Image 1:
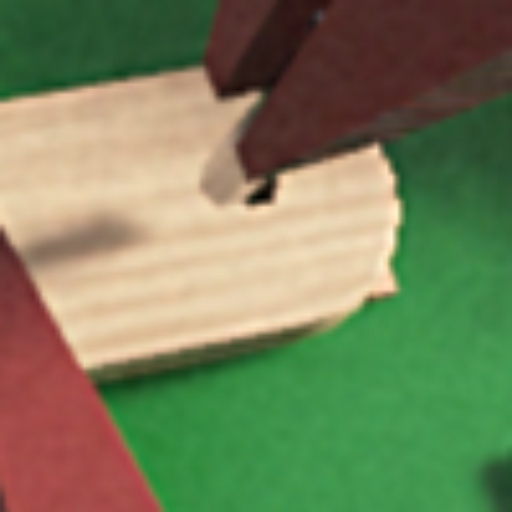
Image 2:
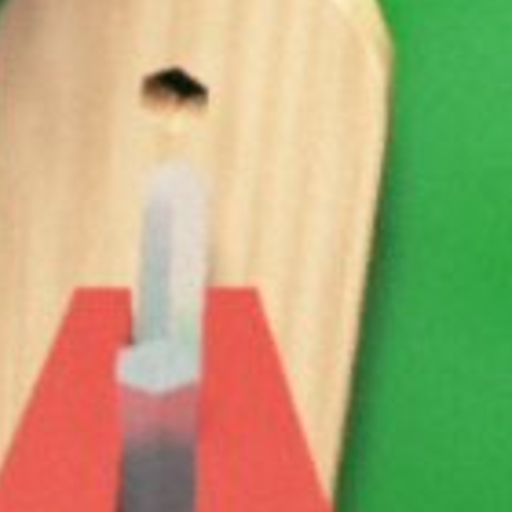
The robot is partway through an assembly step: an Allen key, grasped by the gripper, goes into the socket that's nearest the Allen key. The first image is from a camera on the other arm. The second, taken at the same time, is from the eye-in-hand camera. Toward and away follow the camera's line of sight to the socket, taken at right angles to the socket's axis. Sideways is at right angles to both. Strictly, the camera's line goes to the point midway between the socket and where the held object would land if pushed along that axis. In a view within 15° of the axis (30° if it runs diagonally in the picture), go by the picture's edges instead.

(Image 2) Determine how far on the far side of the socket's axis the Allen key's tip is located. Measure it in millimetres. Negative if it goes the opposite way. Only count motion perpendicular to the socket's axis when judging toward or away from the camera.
4.7
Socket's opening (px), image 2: (174, 99)
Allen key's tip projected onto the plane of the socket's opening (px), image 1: (213, 204)
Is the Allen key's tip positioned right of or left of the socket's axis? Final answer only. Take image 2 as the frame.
Right
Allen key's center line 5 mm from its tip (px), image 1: (235, 168)
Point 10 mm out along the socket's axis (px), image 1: (276, 137)
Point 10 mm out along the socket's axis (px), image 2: (146, 167)
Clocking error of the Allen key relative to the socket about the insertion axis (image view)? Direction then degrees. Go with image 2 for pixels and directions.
CCW 5 deg
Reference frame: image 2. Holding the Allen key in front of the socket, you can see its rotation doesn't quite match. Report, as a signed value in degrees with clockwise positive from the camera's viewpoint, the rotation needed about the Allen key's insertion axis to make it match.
+5 degrees
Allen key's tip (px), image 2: (176, 188)
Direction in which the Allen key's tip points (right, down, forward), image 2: [0.00, -0.59, 0.81]
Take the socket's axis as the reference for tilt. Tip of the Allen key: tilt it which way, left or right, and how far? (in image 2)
10° to the right
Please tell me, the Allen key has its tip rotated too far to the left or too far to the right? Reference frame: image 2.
Too far to the left.
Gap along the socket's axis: 4.5 mm
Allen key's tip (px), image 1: (222, 184)
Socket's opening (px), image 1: (253, 183)
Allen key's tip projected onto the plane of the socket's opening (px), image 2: (187, 157)
